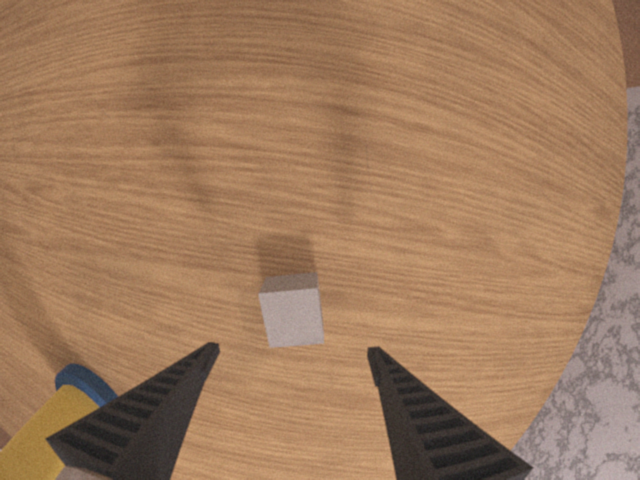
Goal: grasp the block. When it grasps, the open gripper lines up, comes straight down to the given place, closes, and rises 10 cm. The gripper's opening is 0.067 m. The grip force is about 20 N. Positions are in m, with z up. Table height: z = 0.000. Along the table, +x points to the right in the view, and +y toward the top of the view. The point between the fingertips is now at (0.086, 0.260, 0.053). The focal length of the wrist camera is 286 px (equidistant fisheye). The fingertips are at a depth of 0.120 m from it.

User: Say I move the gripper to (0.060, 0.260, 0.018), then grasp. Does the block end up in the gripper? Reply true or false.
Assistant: false

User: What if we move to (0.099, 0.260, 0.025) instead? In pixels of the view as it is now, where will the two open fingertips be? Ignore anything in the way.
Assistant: (259, 320) and (383, 321)

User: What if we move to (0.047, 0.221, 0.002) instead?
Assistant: (198, 349) and (292, 356)
